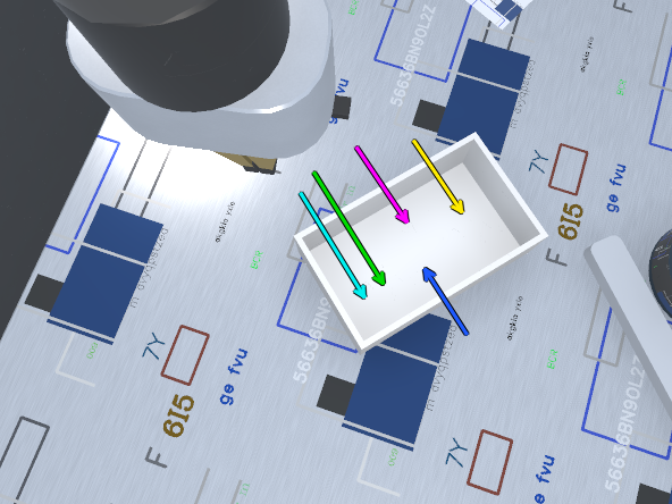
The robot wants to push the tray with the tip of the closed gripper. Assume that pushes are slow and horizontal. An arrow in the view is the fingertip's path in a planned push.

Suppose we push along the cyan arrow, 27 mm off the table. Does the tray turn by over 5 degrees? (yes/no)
yes
